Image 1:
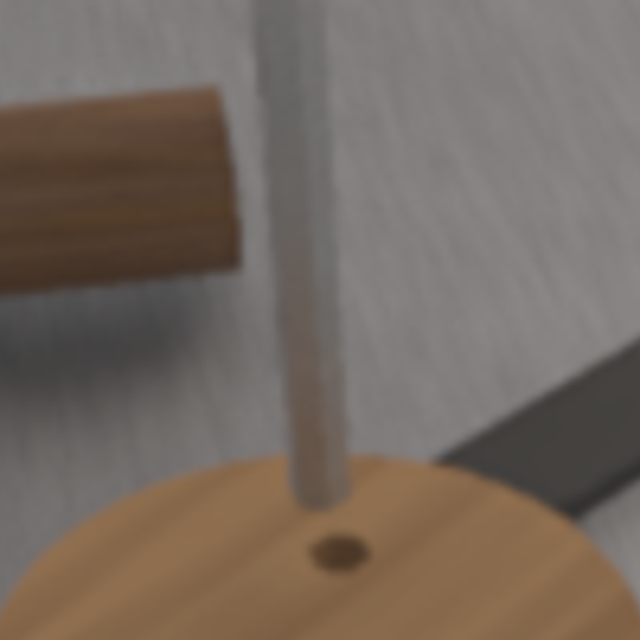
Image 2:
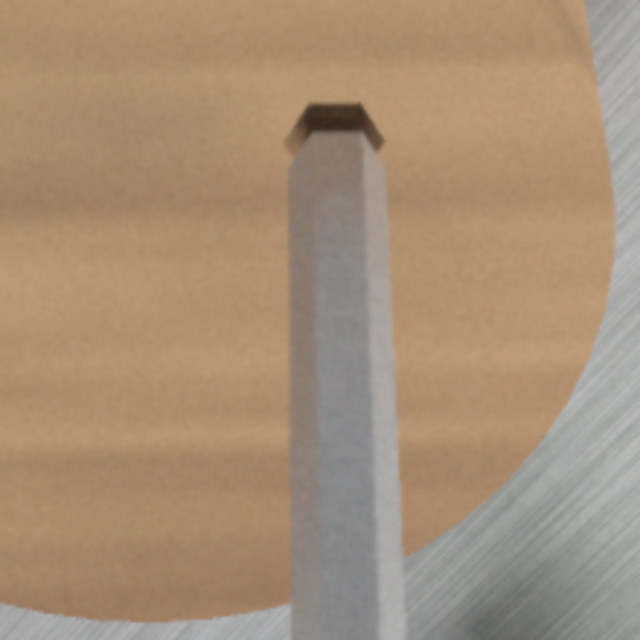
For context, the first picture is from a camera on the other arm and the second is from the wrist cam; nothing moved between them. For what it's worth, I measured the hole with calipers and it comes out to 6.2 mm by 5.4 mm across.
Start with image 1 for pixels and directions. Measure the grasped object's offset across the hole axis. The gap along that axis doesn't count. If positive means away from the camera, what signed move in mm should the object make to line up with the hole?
-1.4 mm
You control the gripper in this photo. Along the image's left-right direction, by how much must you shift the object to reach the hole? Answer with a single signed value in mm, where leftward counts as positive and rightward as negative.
-1.5 mm
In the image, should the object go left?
No
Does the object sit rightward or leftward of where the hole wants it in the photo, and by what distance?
Leftward, 1.5 mm
